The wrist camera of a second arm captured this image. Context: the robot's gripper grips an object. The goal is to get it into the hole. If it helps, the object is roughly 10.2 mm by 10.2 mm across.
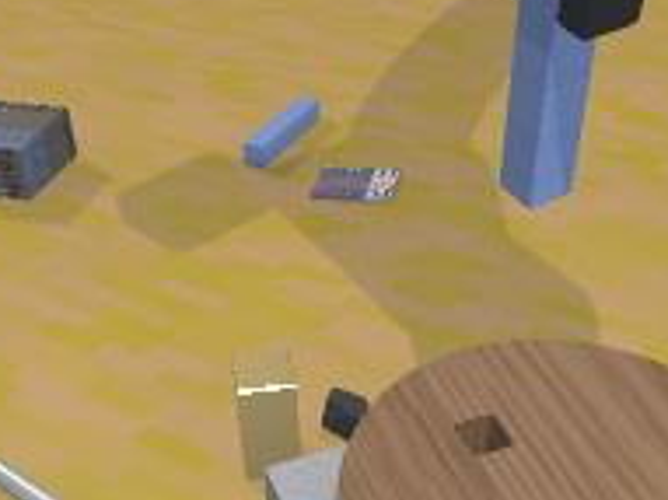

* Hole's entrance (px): (483, 433)
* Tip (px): (534, 187)
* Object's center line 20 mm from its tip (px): (547, 96)
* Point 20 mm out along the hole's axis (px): (494, 374)
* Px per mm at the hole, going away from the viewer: 3.2
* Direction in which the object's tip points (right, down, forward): [0.09, 0.67, 0.73]
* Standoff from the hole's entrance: 68.7 mm
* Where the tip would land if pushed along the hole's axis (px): (490, 424)
